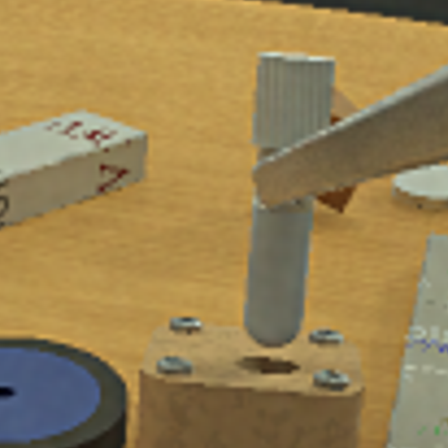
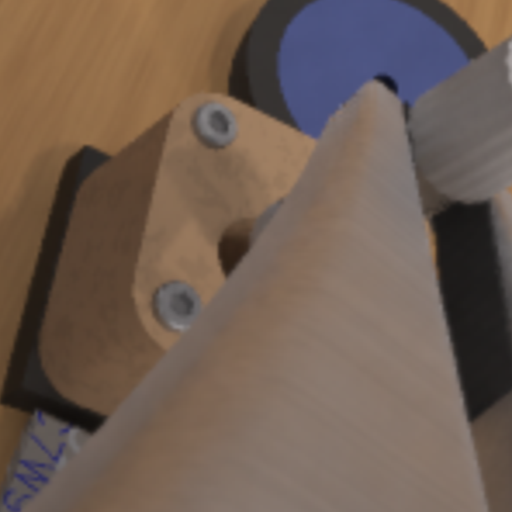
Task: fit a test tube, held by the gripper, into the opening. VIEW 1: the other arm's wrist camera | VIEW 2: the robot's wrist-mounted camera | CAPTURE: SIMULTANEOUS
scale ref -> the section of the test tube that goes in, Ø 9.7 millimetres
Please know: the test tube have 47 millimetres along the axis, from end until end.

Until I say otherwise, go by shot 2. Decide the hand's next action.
It's lined up and straight, so push it straight in.
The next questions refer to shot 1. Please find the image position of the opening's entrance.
x=266, y=365
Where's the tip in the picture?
x=270, y=347
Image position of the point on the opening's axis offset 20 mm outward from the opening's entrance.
x=277, y=245
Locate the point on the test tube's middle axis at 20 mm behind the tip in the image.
x=281, y=226
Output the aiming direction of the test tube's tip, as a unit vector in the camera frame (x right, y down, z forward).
[-0.09, 0.94, 0.33]
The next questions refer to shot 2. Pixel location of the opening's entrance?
x=256, y=259
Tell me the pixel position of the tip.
x=270, y=254
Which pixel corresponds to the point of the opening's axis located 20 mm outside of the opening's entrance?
x=357, y=201
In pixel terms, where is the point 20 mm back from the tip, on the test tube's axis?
x=374, y=194
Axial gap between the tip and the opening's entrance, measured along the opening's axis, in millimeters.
3.1 mm
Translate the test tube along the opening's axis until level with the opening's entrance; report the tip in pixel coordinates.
x=255, y=262
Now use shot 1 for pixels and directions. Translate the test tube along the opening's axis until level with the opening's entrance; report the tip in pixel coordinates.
x=269, y=365
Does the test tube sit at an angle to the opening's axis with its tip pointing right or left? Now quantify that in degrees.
0°
